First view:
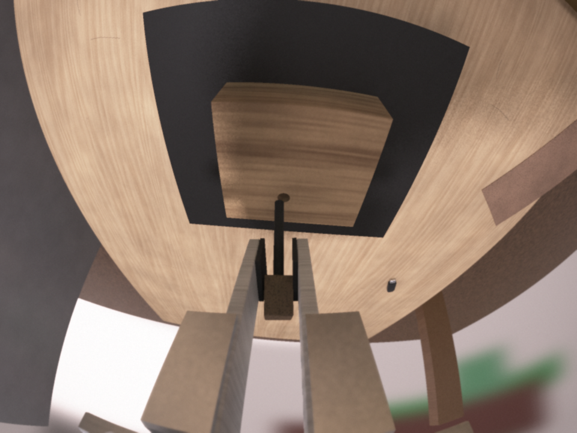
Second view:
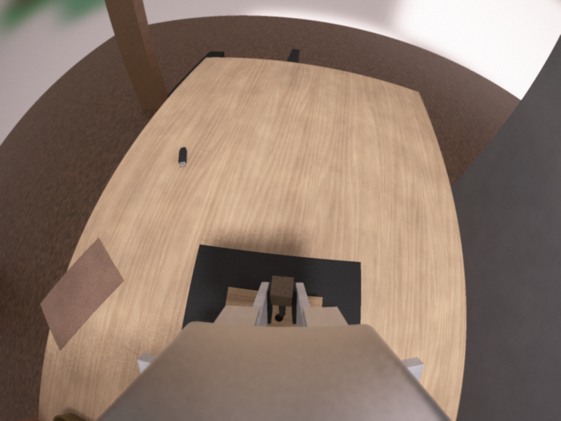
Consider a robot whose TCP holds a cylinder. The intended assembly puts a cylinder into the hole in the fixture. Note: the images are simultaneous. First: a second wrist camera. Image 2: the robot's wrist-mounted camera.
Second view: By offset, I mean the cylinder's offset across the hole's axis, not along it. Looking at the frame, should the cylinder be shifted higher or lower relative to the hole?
Lower
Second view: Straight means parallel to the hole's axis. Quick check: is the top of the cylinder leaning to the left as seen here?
Yes.
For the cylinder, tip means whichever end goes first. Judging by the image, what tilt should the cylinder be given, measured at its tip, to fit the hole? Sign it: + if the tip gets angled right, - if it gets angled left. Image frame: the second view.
-2°
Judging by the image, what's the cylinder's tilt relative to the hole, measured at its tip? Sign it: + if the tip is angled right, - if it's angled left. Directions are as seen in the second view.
2°
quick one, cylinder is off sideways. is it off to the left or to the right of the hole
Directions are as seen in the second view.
to the right
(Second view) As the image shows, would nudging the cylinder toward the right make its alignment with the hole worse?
Yes
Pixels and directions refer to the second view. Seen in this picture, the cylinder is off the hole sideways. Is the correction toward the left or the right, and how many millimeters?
Toward the left, 2 mm
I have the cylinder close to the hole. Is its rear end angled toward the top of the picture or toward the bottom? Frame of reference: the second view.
Top
